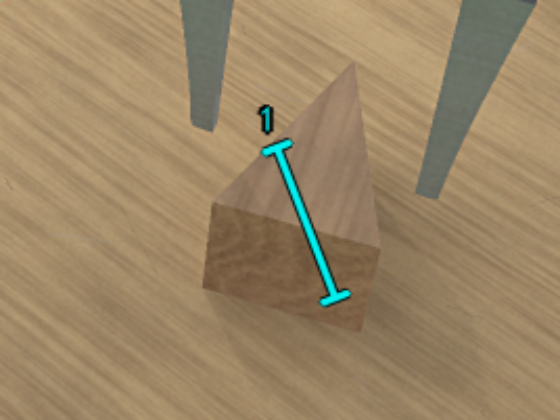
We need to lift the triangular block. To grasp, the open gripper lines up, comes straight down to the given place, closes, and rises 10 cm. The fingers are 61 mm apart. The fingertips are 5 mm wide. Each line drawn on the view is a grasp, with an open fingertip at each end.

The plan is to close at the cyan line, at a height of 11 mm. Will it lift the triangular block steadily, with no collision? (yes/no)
no
